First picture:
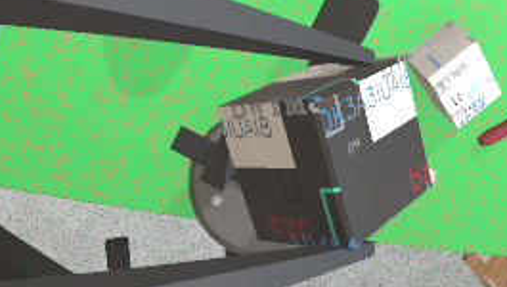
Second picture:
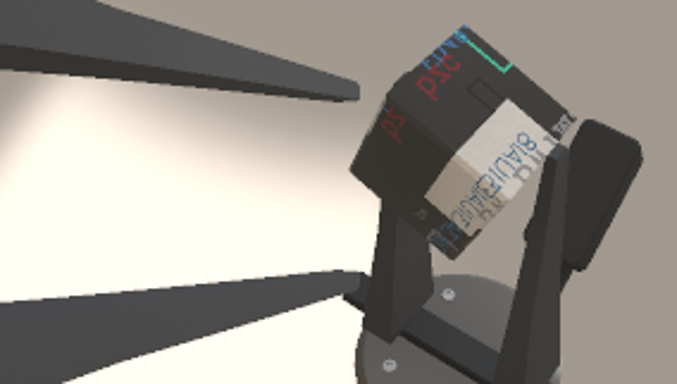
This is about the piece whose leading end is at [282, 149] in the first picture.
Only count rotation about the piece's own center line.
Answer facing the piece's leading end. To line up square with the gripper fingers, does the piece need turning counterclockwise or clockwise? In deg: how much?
counterclockwise, 21.7°

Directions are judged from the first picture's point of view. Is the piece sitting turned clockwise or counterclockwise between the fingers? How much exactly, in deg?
counterclockwise, 21.7°

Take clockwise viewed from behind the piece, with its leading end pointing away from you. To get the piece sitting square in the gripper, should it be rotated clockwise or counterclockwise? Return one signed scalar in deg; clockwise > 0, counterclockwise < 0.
21.7

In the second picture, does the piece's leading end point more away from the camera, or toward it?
toward
